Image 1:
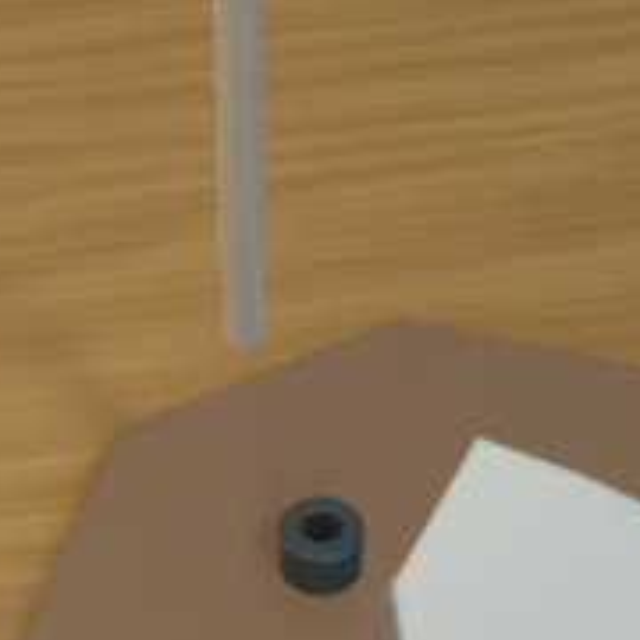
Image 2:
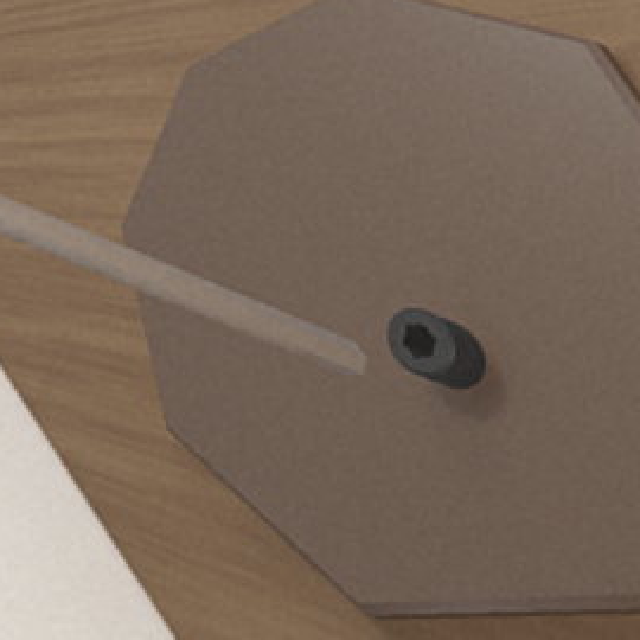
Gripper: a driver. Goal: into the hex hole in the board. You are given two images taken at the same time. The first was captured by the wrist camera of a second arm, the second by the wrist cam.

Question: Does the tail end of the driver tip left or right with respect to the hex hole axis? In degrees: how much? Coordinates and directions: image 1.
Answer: 0°
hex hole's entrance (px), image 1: (321, 526)
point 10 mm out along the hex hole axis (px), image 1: (322, 457)
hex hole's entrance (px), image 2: (417, 340)
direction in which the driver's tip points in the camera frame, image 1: [0.03, 0.65, 0.76]
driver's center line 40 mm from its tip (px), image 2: (77, 246)
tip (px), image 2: (352, 358)
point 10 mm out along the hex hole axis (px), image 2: (359, 316)
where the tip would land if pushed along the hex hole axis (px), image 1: (244, 479)
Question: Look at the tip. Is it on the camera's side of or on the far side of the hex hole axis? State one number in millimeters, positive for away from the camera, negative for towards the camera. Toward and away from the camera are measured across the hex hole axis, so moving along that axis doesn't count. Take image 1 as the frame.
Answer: 5.8
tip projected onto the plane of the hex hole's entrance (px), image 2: (480, 411)
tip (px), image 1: (242, 335)
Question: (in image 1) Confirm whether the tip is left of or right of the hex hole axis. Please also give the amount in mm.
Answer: left, 7.4 mm
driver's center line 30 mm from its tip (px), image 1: (239, 85)
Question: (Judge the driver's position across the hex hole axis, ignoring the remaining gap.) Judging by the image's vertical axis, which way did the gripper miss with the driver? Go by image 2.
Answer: Down
